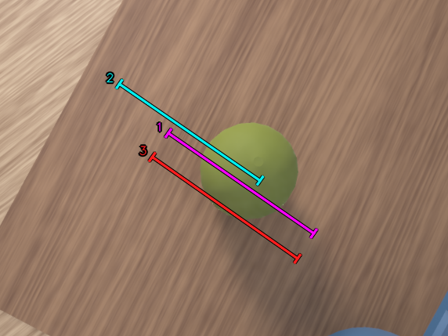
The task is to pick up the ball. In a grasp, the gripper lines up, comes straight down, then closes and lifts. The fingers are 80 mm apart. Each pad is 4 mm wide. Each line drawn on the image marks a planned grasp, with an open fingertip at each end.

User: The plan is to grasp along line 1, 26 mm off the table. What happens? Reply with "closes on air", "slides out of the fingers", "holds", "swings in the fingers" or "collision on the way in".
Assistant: holds
